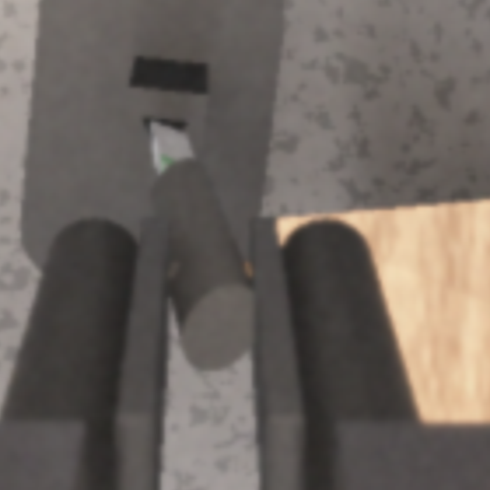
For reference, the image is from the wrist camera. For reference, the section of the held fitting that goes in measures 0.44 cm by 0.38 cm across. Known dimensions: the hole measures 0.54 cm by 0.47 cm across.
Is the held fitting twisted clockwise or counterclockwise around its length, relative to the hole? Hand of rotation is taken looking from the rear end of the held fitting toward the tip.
clockwise

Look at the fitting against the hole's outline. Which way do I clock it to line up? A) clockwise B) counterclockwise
B

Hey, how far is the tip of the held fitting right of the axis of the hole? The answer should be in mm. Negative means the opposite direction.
0

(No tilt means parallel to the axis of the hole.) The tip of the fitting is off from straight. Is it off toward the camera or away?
toward

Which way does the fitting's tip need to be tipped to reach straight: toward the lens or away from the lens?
Away from the lens, by 5°.

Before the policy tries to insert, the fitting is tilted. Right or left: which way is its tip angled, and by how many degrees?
Left, 10 degrees

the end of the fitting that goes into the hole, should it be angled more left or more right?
right
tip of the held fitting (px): x=163, y=136
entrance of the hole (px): x=163, y=132
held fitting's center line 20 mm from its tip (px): x=189, y=223
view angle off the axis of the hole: 19°
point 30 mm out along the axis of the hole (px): x=151, y=243
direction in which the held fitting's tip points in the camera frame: [-0.16, -0.28, 0.95]
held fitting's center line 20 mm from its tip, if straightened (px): x=155, y=206
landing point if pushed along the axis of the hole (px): x=163, y=133
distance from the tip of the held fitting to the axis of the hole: 0 mm
